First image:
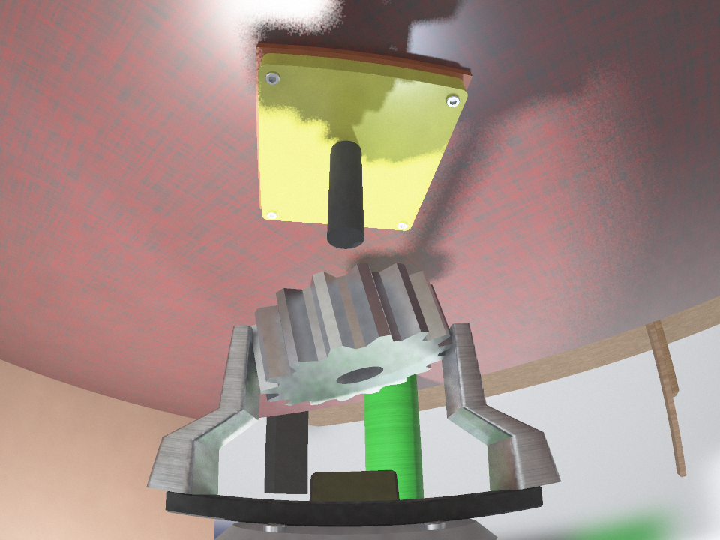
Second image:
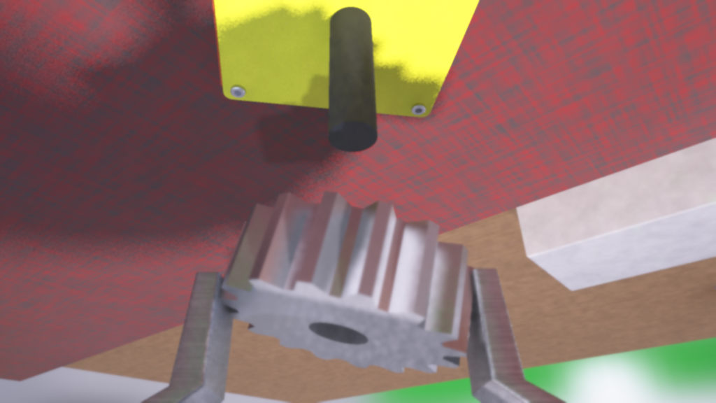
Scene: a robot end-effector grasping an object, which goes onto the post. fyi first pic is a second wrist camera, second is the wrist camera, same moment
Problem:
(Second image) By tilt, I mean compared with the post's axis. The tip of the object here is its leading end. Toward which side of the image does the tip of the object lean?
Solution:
Right
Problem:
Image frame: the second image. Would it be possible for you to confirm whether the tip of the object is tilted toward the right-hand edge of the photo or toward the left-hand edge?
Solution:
It is tilted toward the right-hand edge.
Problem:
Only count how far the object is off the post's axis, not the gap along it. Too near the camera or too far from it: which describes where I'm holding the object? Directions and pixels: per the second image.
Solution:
Too far from it.
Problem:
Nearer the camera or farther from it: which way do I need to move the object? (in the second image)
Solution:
Nearer the camera.
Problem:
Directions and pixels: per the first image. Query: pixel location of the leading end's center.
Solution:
(343,315)
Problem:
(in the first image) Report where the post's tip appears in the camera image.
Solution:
(345,238)
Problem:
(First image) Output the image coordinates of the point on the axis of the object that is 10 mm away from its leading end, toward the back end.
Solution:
(351,344)
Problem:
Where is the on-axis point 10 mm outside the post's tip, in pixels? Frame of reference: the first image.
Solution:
(345,261)
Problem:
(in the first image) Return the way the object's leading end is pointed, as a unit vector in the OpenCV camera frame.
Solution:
[-0.26, -0.83, 0.49]
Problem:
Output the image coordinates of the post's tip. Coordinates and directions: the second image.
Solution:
(352,137)
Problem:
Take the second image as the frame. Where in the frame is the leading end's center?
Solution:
(357,256)
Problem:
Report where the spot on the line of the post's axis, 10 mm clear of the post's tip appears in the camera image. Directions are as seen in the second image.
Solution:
(353,167)
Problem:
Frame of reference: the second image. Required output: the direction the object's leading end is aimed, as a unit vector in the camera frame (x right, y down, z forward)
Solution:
[0.22, -0.84, 0.51]
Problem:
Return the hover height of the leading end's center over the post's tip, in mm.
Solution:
32.9
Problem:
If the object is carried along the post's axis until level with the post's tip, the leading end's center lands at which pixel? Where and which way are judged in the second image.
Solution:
(355,149)
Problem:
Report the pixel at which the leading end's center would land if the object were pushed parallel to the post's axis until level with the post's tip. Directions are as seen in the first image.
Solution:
(343,229)
